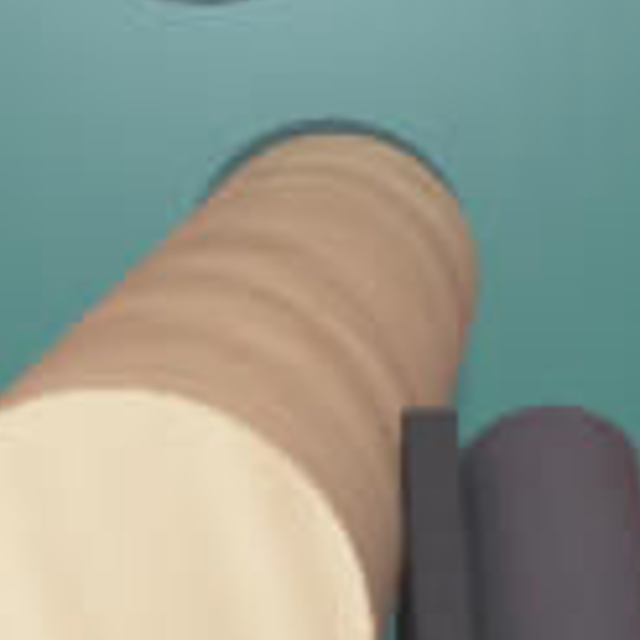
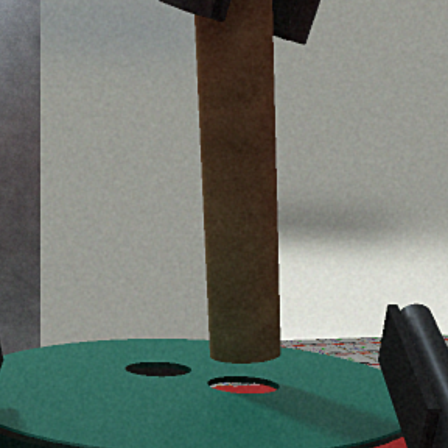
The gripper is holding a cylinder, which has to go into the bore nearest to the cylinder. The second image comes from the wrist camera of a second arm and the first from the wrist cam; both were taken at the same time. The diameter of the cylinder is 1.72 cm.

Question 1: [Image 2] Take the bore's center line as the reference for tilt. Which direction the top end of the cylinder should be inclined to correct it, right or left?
It should be inclined to the right.
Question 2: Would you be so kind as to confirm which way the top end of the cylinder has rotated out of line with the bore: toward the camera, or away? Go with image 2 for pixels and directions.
Toward
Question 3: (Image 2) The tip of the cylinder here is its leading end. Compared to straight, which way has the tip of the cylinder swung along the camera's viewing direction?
Away from the camera
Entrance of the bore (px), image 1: (327,262)
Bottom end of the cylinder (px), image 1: (333,279)
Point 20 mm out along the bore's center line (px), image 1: (334,312)
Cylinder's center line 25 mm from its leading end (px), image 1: (297,339)
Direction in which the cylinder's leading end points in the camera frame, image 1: [0.12, -0.19, 0.97]
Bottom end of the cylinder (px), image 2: (245,354)
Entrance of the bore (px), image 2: (243,384)
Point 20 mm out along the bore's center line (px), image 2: (247,303)
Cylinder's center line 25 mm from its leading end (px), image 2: (241,251)
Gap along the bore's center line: 7.4 mm
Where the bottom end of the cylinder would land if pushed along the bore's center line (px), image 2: (243,384)
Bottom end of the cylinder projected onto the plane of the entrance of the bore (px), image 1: (331,261)
